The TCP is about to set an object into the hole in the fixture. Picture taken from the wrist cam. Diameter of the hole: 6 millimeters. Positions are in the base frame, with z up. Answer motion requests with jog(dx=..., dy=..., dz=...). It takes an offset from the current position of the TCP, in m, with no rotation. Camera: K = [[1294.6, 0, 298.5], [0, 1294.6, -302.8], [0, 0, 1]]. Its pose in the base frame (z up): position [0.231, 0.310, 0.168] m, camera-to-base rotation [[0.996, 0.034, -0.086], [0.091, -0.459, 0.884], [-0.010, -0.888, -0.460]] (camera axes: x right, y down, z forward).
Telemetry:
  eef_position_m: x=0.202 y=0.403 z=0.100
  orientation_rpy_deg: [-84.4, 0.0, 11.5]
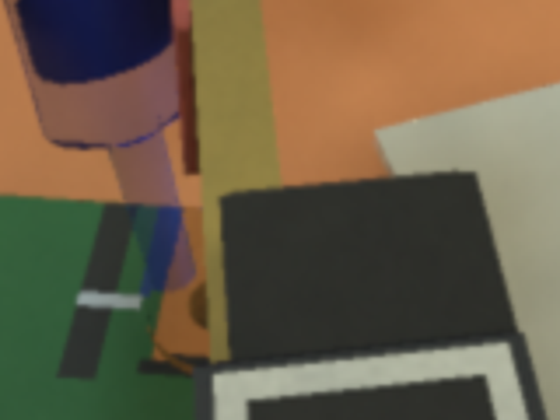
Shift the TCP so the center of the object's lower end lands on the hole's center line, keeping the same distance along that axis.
jog(dx=0.004, dy=0.002, dz=0.000)
